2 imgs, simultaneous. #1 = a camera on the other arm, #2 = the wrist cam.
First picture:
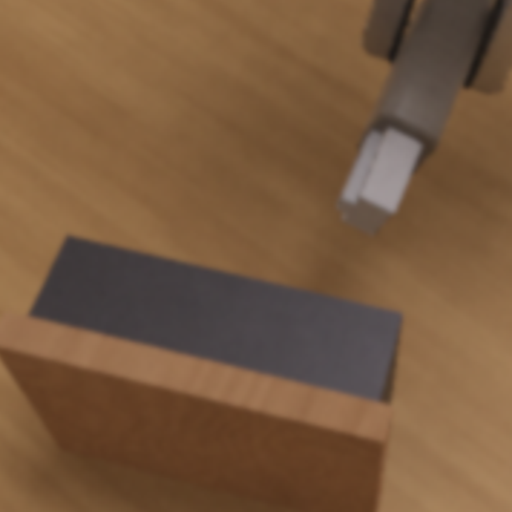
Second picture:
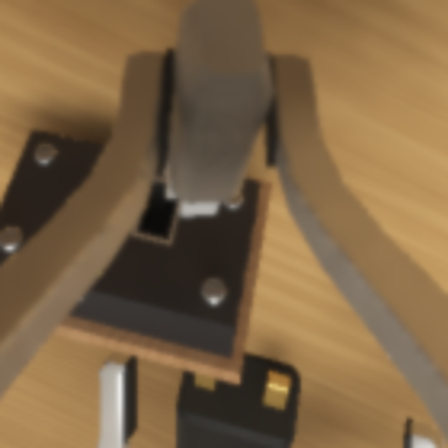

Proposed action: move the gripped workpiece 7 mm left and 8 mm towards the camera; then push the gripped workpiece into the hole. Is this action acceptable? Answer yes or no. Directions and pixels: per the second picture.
No. That move goes the wrong way. Swing the gripped workpiece's tail end 4° left and 8° away from the camera, pivoting on its leading end. Roll it 19° clockwise, as seen from its tail end. Shift the gripped workpiece 7 mm left and 8 mm away from the camera. Then guide it straight in.
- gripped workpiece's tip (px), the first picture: (366, 217)
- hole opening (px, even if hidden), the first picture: (280, 341)
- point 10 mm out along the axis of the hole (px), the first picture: (296, 292)
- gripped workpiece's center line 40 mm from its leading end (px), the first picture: (438, 43)
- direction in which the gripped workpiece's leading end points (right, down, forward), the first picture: [-0.35, 0.87, -0.35]
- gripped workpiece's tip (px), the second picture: (194, 183)
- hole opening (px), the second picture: (159, 209)
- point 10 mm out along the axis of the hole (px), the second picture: (158, 185)
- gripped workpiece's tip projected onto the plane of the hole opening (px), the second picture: (193, 244)
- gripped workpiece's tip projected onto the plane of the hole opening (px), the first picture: (329, 337)

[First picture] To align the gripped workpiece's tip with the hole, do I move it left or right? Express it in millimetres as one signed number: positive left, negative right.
8

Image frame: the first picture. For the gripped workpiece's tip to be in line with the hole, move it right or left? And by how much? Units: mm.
left, 8 mm

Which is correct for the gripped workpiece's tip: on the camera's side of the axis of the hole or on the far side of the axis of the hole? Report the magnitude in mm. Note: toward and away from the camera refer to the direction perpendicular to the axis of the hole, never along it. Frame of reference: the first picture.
camera's side, 7 mm

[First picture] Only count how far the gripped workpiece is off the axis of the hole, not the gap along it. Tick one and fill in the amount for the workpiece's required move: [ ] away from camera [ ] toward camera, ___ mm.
Away from camera, 7 mm
